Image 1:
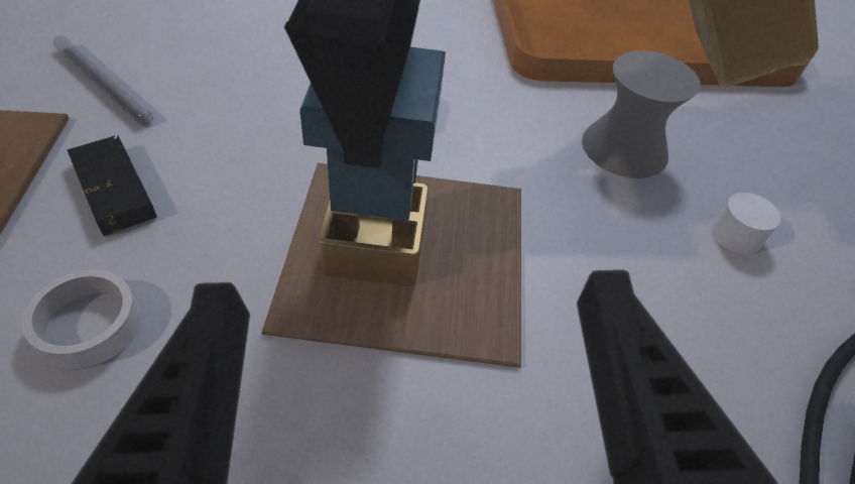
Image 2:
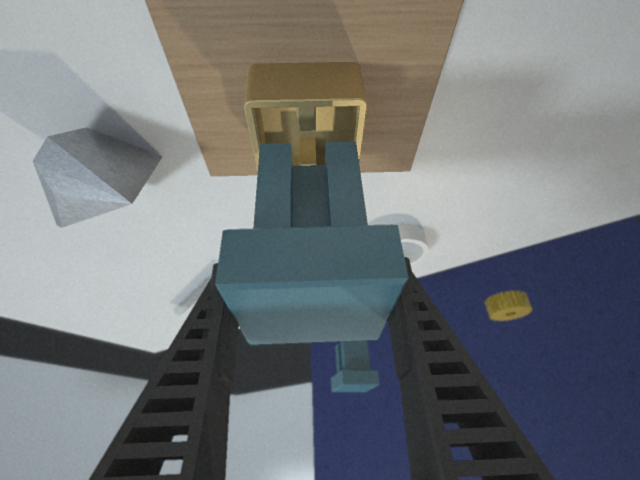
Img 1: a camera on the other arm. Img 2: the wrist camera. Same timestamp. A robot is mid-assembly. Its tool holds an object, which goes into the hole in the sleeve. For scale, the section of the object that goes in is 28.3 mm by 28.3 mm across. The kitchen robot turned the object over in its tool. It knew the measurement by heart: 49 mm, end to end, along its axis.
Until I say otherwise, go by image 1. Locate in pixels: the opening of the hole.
(375, 211)
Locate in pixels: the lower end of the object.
(376, 188)
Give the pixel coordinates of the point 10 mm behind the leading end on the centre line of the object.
(376, 168)
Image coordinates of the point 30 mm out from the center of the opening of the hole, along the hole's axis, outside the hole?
(376, 153)
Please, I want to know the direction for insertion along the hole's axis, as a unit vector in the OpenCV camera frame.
[-0.08, 0.64, 0.76]
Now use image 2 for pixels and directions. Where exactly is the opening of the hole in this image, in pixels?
(307, 148)
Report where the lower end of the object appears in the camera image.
(309, 176)
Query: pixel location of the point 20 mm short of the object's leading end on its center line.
(310, 226)
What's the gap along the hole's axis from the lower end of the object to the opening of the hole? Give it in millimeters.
13.2 mm
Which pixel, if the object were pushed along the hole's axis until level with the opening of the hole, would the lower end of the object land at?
(308, 148)
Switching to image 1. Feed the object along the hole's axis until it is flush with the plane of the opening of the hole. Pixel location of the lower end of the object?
(375, 212)
